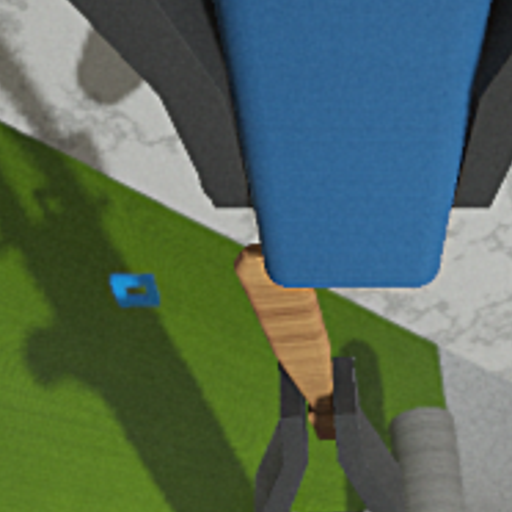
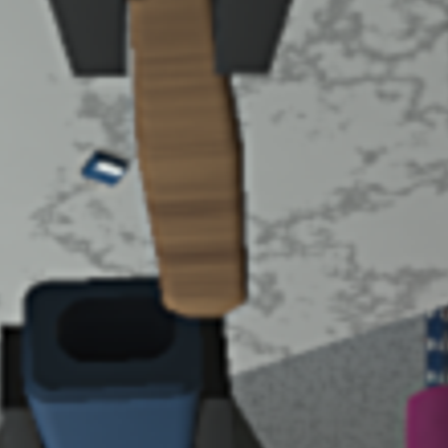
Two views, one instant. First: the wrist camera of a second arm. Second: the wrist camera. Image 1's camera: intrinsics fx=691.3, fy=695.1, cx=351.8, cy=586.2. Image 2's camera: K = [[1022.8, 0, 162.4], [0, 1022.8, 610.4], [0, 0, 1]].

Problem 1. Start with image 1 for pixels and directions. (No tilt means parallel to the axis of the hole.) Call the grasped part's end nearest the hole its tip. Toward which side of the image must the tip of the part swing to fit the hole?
Right
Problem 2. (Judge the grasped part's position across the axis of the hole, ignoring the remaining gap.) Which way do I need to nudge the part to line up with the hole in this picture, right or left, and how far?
Right, 17 mm
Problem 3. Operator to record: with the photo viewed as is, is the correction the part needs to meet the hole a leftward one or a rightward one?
Rightward
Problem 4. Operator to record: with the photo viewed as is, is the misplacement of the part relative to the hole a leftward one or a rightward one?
Leftward
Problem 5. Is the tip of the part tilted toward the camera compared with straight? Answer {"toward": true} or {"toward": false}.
{"toward": true}
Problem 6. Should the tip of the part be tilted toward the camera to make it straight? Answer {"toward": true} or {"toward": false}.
{"toward": false}
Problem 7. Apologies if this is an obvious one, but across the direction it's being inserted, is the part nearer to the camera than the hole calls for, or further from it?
further
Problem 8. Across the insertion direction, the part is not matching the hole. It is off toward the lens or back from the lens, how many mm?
Back from the lens, 2 mm.
